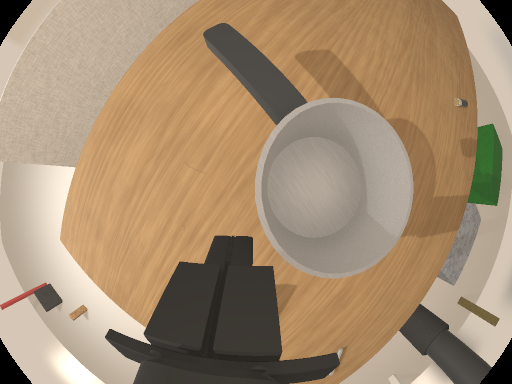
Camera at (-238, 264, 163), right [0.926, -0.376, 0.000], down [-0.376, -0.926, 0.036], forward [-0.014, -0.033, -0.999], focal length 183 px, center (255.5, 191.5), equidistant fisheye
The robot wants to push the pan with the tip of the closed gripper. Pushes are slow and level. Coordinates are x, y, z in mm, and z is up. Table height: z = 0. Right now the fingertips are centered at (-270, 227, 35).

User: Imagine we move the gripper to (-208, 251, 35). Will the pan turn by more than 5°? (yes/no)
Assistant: yes
